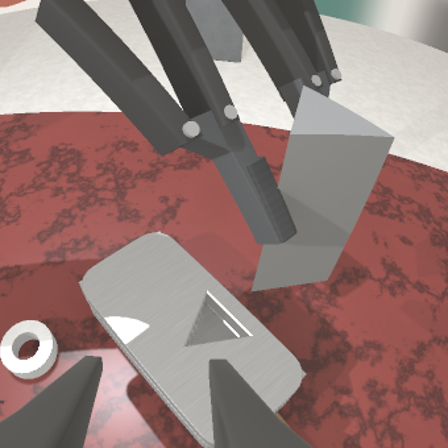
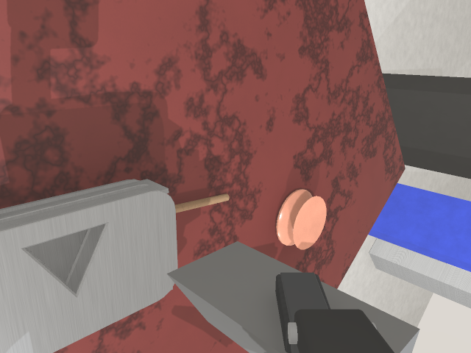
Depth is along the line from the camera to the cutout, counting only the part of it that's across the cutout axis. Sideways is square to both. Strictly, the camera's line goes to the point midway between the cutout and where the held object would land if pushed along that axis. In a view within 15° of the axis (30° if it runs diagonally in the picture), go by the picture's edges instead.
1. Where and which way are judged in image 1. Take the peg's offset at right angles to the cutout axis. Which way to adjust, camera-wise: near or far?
Far.
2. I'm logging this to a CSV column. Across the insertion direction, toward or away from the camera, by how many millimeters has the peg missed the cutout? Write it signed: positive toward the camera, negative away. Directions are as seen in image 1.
5
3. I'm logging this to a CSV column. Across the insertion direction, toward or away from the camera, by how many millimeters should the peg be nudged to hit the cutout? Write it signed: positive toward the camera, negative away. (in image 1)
-5
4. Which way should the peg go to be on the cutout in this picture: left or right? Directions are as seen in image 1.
left
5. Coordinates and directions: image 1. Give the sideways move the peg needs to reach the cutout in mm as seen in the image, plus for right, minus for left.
-29 mm
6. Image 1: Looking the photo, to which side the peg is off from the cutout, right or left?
Right
